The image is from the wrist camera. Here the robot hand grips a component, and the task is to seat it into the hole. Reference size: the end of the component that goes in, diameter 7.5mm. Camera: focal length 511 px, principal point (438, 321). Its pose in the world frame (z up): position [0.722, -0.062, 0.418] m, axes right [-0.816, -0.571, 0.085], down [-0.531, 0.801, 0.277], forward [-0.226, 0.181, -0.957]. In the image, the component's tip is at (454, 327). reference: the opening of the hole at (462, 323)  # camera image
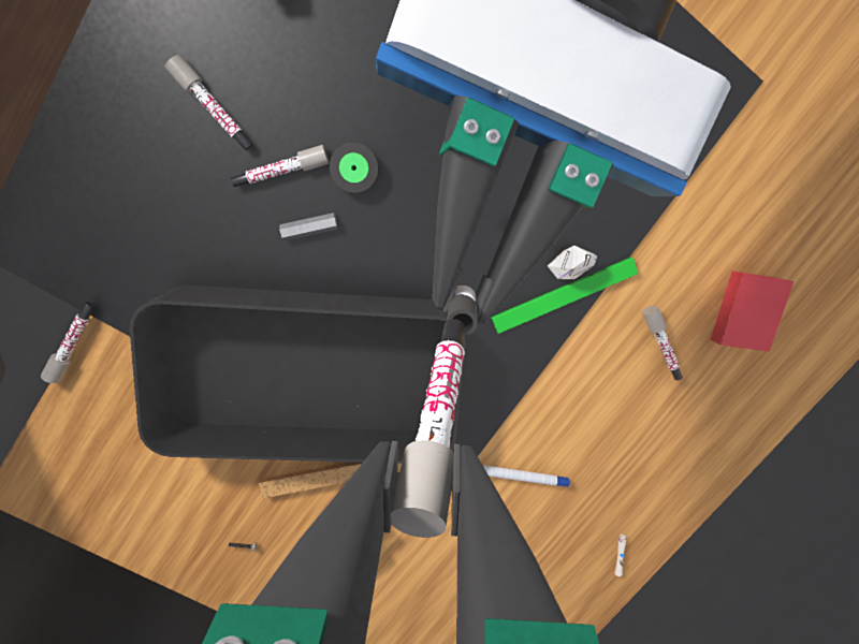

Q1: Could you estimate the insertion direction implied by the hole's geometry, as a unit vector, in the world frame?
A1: [0.00, -0.22, -0.98]
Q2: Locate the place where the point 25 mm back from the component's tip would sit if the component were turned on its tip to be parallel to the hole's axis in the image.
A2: (453, 363)
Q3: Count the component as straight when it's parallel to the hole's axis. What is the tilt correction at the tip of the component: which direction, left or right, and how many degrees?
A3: Left, 6°
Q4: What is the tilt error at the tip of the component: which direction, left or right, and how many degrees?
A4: Right, 6°
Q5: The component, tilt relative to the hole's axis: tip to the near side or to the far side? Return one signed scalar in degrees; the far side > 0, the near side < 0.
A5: -14
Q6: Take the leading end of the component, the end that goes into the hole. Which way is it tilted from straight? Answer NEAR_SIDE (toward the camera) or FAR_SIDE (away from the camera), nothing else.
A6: NEAR_SIDE
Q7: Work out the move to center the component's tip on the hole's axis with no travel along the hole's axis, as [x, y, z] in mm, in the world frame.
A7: [-2.2, -1.3, 0.3]
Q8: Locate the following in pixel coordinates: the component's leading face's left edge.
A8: (444, 326)
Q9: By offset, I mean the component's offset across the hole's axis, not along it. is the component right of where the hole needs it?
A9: no
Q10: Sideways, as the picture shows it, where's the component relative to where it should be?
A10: Too far left
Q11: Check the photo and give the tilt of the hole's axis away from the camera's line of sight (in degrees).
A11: 26
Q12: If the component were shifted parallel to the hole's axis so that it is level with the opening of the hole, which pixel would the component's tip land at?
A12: (454, 322)
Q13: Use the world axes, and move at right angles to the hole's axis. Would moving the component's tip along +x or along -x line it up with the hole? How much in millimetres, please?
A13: 2.2 mm -x
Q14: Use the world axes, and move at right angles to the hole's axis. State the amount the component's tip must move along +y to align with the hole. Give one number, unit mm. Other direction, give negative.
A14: -1.3
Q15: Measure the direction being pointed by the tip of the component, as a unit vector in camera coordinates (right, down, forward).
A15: [0.15, -0.65, 0.75]
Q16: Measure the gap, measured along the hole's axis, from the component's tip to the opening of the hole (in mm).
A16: 3.5
